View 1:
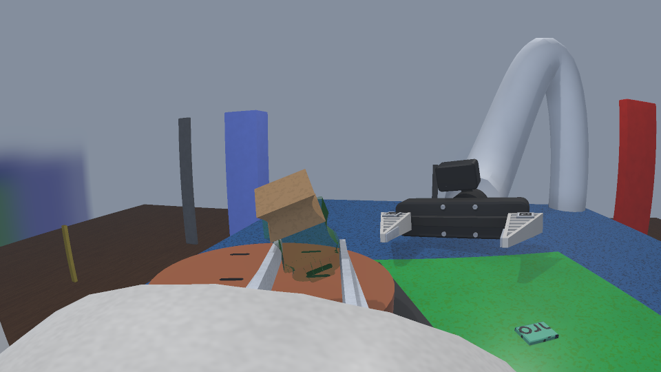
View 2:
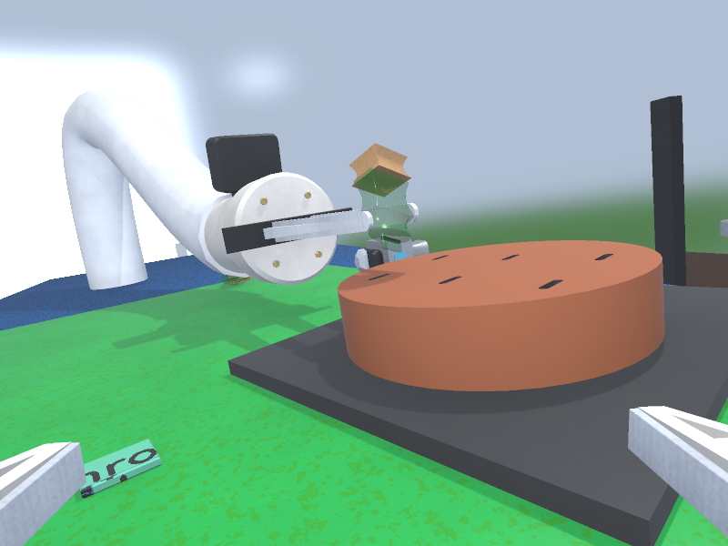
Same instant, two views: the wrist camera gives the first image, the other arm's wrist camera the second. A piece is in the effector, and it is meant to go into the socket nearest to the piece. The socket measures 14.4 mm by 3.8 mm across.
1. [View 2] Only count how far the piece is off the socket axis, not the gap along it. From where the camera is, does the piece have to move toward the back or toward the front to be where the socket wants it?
back
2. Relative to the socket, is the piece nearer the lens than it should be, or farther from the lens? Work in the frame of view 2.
Nearer
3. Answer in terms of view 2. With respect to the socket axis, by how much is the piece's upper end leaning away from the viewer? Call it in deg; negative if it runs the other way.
+30
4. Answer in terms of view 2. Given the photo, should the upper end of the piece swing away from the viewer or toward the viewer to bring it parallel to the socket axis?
toward
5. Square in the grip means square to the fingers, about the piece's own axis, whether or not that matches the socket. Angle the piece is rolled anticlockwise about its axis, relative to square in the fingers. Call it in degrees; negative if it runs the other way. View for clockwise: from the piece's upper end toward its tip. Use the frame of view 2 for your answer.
+13
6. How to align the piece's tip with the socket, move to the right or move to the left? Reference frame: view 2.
left
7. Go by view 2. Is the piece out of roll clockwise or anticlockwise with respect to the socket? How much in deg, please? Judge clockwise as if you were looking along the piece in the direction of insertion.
anticlockwise, 1 degree
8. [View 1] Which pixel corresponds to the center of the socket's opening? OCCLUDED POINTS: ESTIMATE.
(328, 312)
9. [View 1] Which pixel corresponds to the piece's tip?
(323, 277)
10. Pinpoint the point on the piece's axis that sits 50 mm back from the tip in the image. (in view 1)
(283, 194)
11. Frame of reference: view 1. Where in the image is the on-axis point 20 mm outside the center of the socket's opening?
(328, 273)
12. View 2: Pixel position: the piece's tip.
(392, 250)
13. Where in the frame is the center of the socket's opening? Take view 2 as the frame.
(379, 276)
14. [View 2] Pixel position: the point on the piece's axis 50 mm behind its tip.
(378, 163)
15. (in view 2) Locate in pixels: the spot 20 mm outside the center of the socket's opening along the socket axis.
(373, 238)
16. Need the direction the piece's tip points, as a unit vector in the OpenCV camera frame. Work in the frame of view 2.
[0.13, 0.93, -0.34]
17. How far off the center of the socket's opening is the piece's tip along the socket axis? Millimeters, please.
13.5 mm
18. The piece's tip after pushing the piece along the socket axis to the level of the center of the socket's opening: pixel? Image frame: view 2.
(396, 277)
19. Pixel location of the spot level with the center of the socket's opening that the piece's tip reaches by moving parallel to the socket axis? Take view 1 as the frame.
(323, 302)
